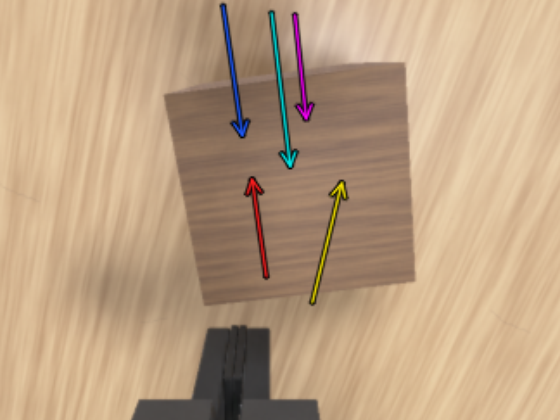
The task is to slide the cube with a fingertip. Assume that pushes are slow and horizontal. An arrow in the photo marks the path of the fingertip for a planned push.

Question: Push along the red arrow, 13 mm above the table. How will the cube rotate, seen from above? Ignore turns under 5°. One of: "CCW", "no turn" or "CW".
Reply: CW
